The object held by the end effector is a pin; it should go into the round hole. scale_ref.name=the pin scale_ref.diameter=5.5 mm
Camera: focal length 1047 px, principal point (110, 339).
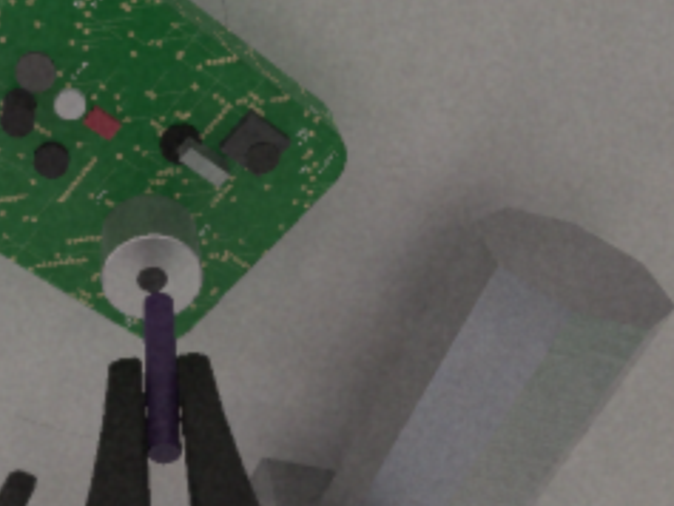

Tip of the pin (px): (158, 302)
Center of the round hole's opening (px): (152, 279)
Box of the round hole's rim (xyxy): [136, 266, 167, 292]
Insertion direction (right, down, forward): [-0.01, -0.60, 0.80]
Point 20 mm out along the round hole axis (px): (157, 344)
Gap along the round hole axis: 7.8 mm
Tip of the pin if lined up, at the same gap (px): (154, 303)
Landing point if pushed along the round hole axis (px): (156, 278)
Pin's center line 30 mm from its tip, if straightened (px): (167, 411)

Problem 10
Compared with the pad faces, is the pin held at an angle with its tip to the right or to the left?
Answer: Right

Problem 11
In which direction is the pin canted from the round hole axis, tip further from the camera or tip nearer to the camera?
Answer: Nearer

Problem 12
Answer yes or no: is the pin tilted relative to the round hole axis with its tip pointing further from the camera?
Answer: No
